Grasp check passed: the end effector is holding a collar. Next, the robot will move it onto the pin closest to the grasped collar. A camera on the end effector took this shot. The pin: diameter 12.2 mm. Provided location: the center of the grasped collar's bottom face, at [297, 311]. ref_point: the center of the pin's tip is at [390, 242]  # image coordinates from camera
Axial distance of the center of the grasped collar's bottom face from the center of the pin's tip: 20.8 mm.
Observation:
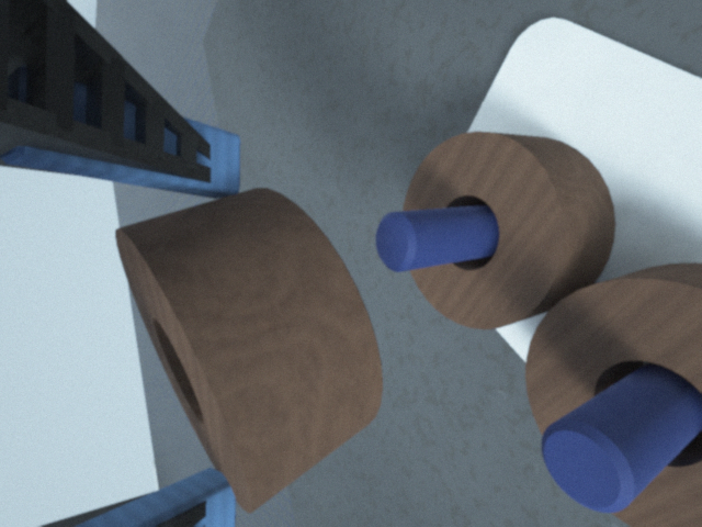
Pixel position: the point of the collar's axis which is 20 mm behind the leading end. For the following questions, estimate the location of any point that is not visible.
[186, 366]

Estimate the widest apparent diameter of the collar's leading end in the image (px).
260 px

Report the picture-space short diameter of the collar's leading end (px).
103 px

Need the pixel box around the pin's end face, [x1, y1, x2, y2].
[375, 217, 407, 267]

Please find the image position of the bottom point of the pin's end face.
[395, 267]

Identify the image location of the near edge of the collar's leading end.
[368, 310]

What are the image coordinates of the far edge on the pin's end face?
[376, 246]

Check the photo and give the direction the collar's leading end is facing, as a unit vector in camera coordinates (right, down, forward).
[0.77, -0.36, 0.53]

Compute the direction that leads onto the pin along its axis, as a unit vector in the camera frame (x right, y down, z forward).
[0.82, -0.12, 0.56]

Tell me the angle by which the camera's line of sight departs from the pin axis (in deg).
50°

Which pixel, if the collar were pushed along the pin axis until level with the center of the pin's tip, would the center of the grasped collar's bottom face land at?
[387, 292]

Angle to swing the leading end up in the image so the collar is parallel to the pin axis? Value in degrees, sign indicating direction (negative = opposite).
-14

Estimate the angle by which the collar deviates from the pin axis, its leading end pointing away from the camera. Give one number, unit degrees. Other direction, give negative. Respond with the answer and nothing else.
-2

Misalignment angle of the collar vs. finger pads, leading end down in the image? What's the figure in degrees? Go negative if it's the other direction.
-22

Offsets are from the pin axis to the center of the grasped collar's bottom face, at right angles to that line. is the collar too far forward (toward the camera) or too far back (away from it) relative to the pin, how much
too far back, 3.7 mm

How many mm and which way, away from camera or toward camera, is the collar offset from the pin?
3.7 mm away from the camera.
